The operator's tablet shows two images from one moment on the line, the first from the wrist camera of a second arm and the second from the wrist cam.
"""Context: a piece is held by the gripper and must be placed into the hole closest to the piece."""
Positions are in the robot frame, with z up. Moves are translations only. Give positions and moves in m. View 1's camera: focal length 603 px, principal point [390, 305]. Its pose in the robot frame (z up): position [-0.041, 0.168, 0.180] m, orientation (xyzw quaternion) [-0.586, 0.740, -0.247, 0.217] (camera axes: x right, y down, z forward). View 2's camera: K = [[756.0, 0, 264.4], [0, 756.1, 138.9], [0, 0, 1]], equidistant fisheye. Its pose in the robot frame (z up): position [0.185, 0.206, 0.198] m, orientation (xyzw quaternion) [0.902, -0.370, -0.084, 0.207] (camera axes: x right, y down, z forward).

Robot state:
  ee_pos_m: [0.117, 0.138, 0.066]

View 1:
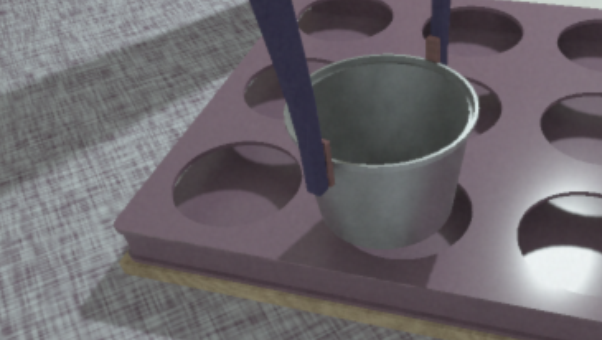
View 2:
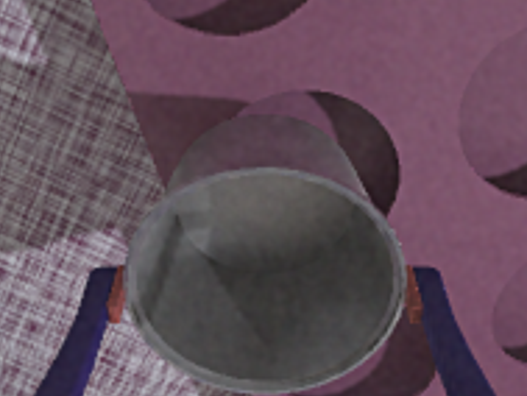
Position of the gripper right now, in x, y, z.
[0.117, 0.138, 0.066]
